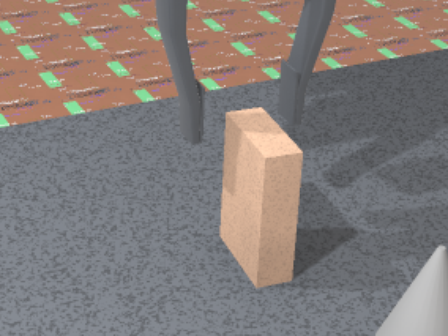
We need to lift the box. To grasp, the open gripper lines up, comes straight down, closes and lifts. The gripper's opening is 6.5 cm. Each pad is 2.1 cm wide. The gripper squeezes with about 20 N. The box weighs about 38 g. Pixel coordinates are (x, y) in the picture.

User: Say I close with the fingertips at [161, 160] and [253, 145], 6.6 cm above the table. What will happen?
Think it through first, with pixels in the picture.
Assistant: Way in: a finger hits the box at [258, 107].
Answer: A finger hits the box on the way in.
